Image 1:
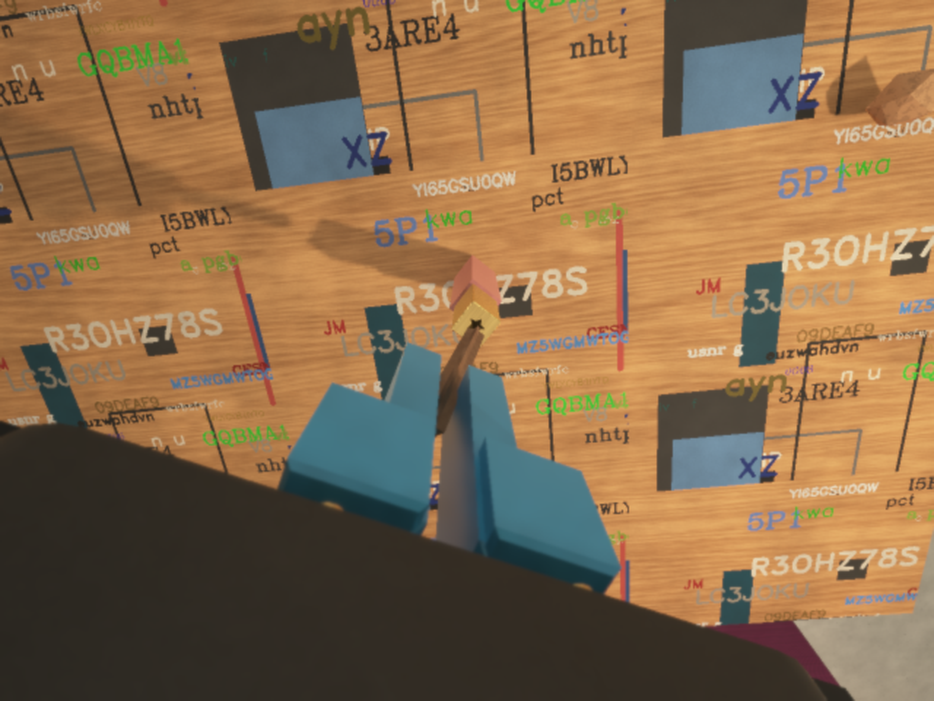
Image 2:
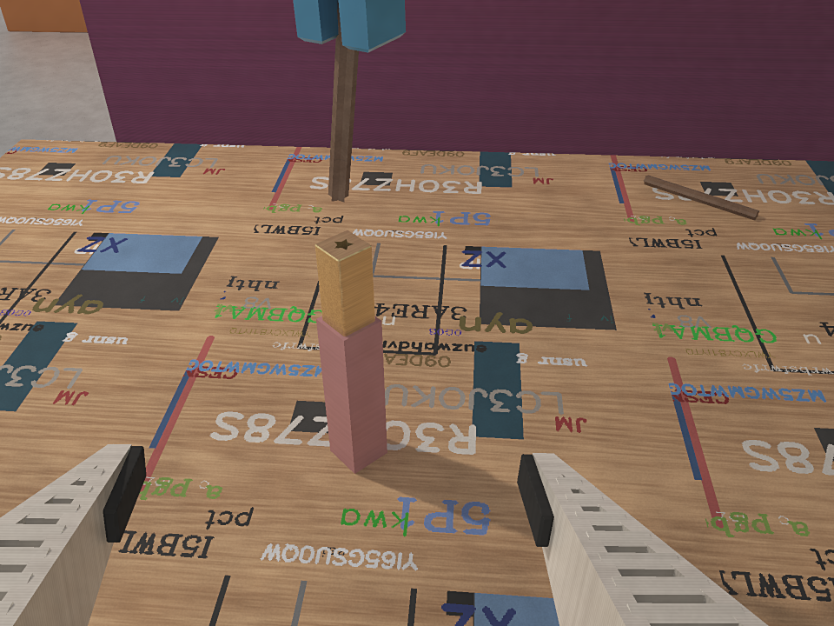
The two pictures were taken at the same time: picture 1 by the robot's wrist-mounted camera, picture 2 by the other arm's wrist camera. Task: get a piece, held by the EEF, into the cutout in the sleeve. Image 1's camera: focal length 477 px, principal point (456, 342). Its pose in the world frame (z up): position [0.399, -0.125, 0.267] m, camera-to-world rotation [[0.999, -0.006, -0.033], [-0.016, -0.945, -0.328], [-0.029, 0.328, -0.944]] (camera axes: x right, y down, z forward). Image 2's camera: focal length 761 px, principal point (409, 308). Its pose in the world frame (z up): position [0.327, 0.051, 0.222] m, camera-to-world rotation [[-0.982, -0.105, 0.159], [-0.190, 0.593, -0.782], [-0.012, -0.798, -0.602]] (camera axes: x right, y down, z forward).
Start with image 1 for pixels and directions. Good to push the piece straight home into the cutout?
No. Tilt the piece's back end 8° right and 3° farther from the camera, pivoting on its leading end. Twist it 15° clockwise, as seen from its back end. Shift the piece 0.5 mm right and 3.5 mm farther from the camera. Then push it straight in.
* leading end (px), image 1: (474, 334)
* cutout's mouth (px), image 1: (476, 325)
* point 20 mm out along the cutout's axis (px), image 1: (476, 340)
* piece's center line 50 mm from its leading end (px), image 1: (452, 379)
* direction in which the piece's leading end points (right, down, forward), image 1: [0.16, -0.28, 0.95]
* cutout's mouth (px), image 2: (343, 244)
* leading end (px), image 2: (338, 197)
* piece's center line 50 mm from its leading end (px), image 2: (346, 64)
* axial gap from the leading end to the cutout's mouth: 22.4 mm
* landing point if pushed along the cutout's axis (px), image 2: (342, 249)
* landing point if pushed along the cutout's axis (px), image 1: (474, 318)
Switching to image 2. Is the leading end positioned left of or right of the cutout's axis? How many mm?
left, 0.5 mm
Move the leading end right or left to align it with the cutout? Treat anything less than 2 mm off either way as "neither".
neither
